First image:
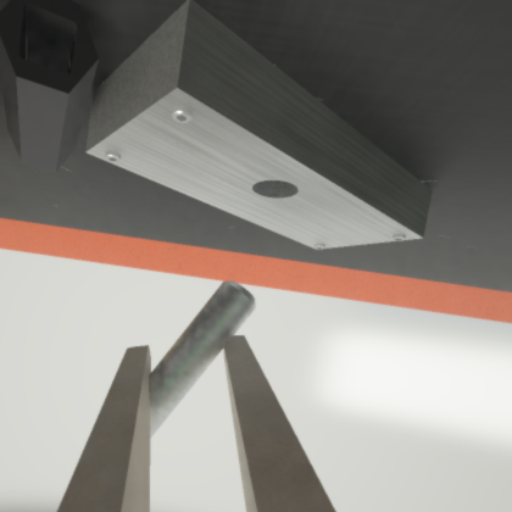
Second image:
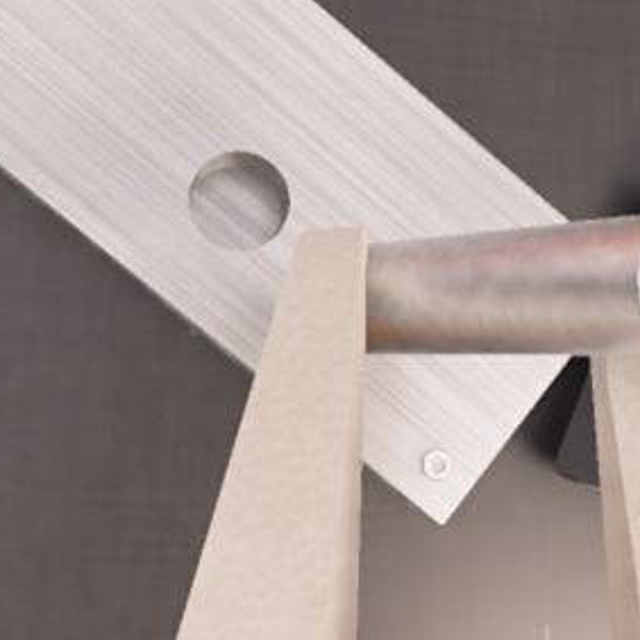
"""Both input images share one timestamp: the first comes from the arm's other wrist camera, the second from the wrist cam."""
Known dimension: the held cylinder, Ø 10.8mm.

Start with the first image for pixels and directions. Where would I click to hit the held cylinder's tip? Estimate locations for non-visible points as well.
[243, 290]
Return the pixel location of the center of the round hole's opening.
[275, 189]
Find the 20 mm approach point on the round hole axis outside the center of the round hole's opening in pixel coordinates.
[263, 260]
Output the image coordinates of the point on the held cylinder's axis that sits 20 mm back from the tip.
[194, 351]
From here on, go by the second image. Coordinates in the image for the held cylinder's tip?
[314, 301]
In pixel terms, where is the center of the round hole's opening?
[239, 200]
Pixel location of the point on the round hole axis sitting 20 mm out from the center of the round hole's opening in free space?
[251, 177]
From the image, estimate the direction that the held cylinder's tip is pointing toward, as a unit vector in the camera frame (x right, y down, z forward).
[-0.67, 0.07, 0.74]
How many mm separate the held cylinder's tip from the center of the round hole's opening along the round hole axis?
31.3 mm
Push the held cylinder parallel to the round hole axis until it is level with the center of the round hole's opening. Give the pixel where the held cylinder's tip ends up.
[284, 313]
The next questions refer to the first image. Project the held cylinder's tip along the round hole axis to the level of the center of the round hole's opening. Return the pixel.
[263, 165]
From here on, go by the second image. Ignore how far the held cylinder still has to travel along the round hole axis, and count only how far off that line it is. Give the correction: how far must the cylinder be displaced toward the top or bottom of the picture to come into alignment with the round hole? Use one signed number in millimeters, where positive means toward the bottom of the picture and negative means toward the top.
-14.3 mm
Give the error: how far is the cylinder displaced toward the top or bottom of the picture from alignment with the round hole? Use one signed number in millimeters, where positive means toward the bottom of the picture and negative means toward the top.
+14.3 mm
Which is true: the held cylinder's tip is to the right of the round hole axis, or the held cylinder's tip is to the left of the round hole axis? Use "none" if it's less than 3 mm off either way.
right
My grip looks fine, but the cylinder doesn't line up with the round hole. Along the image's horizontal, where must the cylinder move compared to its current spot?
To the left of it.
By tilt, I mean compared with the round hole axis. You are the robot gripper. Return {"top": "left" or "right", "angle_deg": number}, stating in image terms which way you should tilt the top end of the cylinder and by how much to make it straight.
{"top": "left", "angle_deg": 30}
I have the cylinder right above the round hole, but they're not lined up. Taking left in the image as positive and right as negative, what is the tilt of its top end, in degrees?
-30°
